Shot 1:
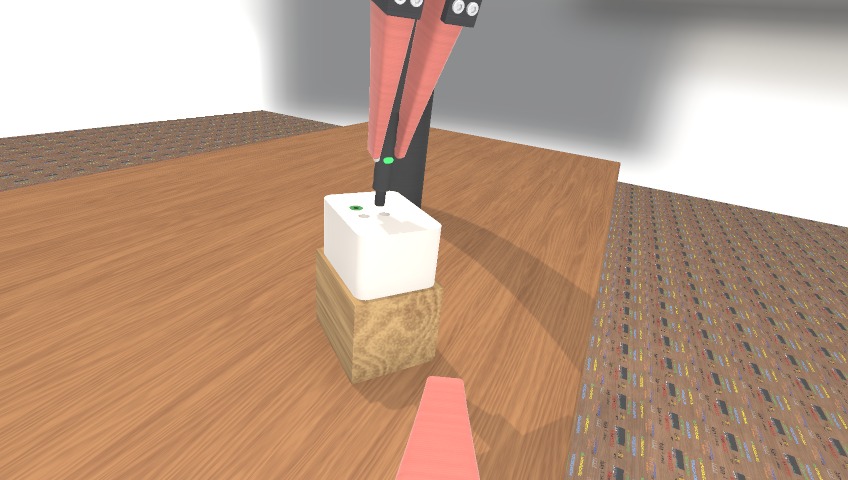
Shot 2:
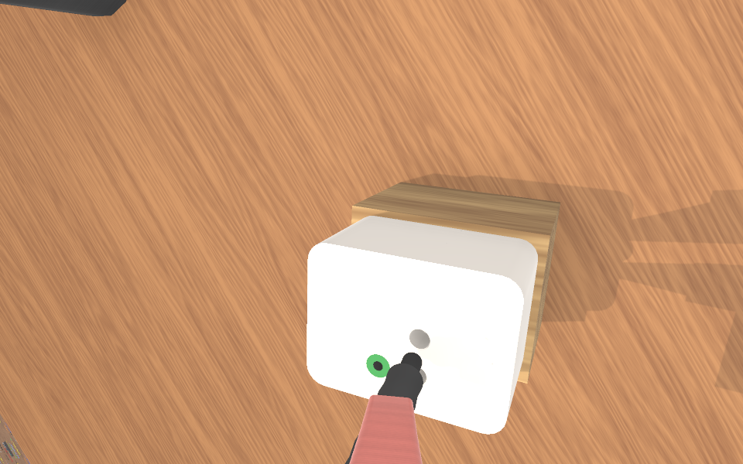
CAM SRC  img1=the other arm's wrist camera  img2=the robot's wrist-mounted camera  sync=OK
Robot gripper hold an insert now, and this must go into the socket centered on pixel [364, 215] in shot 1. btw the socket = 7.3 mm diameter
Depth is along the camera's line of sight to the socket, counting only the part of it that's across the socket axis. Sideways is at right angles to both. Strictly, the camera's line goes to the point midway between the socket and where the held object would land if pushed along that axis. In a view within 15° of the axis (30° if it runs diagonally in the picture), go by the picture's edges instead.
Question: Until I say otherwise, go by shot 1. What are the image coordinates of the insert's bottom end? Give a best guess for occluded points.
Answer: (379, 204)
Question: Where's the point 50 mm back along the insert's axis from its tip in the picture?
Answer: (387, 129)
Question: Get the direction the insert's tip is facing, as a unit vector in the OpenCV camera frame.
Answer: [-0.16, 0.86, 0.49]
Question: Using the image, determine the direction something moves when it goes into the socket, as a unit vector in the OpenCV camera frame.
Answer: [-0.10, 0.91, 0.40]
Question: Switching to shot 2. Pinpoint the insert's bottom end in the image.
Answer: (412, 360)
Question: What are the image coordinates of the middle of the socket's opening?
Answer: (416, 376)
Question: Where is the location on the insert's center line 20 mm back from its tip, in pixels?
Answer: (398, 395)
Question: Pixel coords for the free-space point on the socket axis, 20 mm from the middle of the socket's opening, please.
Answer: (396, 408)
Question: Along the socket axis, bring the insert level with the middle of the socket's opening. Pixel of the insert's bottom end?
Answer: (419, 350)
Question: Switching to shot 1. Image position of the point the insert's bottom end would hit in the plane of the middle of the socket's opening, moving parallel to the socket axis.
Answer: (378, 214)
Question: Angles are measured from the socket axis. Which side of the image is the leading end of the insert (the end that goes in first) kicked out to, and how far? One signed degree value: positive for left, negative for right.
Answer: 2°
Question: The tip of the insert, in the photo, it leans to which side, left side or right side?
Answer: left
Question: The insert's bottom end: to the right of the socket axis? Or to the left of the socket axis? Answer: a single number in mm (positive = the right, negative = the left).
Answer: 9
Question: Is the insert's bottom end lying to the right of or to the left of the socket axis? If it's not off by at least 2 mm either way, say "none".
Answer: right
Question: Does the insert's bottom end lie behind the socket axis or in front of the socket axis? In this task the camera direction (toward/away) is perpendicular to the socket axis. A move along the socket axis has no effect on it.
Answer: behind
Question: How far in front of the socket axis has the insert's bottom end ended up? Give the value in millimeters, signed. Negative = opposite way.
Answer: -4
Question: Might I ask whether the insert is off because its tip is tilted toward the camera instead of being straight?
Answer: No
